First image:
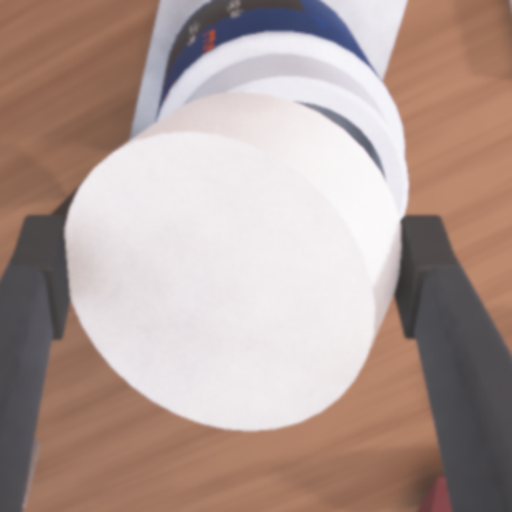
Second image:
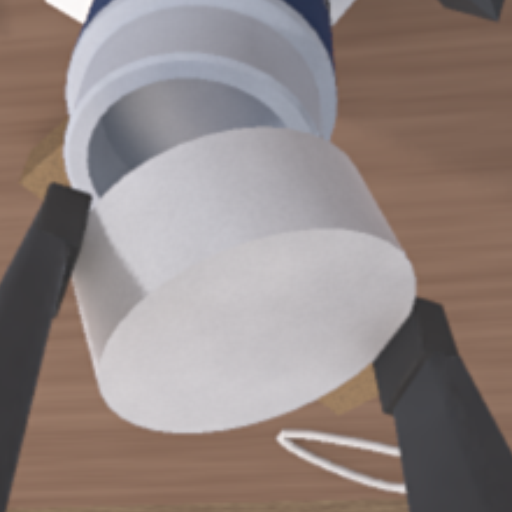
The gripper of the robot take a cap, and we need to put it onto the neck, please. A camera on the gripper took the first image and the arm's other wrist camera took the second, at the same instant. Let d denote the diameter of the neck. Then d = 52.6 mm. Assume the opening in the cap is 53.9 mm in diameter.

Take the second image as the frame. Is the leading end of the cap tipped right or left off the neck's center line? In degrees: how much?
Left, 21 deg
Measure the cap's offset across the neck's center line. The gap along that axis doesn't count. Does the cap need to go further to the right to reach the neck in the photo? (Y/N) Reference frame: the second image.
N
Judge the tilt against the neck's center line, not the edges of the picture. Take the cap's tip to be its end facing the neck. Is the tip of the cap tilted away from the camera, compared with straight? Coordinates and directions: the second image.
No
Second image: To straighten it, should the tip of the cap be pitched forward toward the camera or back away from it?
The tip should be pitched back away from the camera.
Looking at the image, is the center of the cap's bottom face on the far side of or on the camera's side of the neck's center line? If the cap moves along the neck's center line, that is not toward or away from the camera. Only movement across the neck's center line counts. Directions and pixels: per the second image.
Far side
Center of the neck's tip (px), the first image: (286, 198)
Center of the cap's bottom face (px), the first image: (255, 235)
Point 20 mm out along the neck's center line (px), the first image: (293, 241)
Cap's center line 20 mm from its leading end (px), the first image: (216, 283)
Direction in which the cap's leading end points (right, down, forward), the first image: [0.37, -0.39, 0.84]
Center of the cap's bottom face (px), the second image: (221, 242)
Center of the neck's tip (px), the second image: (193, 170)
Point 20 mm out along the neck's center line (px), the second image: (184, 236)
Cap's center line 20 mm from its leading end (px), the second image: (255, 326)
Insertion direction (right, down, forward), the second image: [0.05, -0.67, 0.74]
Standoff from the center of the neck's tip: 18.1 mm
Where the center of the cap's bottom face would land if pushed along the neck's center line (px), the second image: (225, 182)
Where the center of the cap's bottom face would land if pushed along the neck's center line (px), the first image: (252, 196)
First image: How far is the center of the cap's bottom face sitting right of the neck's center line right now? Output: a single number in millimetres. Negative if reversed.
-7.0
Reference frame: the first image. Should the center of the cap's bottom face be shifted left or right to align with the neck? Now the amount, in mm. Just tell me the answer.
Right, 7.0 mm
